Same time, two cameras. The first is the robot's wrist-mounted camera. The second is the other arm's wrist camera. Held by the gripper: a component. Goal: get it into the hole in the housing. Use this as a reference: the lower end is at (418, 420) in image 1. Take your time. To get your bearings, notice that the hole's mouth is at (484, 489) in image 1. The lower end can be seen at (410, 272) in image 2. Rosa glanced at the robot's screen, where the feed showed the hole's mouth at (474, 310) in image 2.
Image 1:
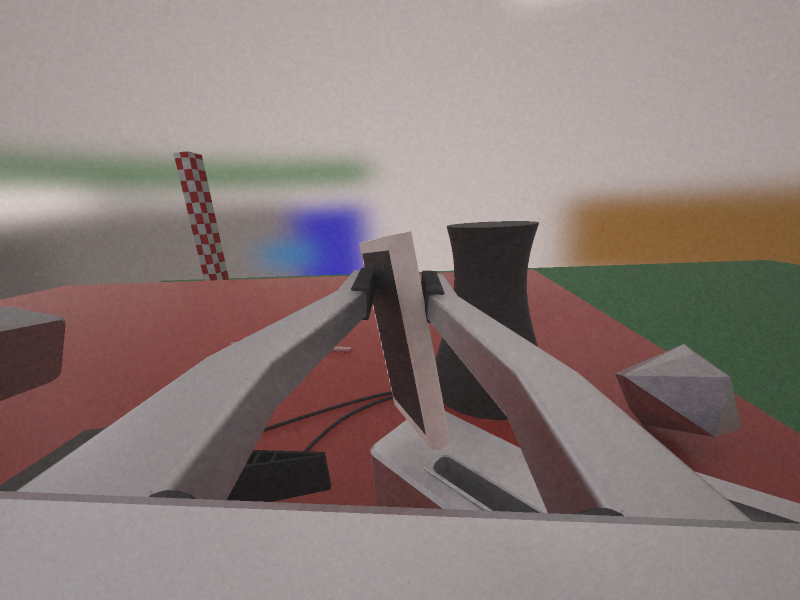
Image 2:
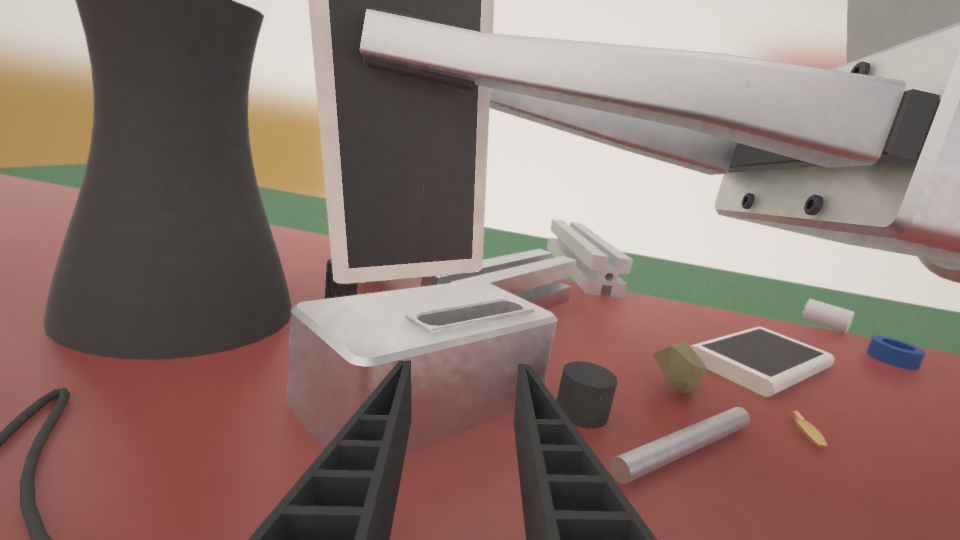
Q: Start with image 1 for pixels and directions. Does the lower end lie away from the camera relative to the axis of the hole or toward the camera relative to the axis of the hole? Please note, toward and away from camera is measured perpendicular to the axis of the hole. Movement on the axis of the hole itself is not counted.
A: Away
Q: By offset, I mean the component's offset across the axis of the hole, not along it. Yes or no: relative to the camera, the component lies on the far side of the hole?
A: Yes
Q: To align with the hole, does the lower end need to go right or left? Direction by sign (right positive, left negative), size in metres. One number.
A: 0.0280
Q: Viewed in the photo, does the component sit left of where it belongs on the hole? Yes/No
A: Yes
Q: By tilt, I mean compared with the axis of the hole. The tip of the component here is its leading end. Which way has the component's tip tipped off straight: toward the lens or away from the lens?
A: Toward the lens, by 4°.
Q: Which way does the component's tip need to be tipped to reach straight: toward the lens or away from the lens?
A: Away from the lens, by 4°.
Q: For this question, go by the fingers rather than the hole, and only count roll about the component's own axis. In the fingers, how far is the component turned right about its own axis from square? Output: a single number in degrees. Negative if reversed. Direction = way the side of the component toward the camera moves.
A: 22
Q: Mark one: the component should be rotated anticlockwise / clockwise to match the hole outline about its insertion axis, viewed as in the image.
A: anticlockwise
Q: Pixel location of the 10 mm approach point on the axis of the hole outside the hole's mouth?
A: (484, 470)
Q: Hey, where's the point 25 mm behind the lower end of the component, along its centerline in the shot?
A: (408, 370)
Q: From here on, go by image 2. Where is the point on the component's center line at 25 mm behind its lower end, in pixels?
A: (408, 195)
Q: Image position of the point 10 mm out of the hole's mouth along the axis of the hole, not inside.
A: (478, 286)
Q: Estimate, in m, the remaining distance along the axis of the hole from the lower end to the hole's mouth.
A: 0.0189 m
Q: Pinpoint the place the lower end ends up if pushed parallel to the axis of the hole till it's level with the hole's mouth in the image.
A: (404, 326)
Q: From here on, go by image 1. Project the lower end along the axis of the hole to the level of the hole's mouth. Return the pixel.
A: (420, 453)
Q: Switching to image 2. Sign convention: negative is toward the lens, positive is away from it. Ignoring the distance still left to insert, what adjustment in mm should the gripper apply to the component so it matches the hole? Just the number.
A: 22.9
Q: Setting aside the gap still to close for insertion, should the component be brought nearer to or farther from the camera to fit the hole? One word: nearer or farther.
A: farther
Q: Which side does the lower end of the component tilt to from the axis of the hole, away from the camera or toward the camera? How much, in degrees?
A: 8° away
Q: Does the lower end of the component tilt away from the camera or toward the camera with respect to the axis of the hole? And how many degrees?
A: 8° away
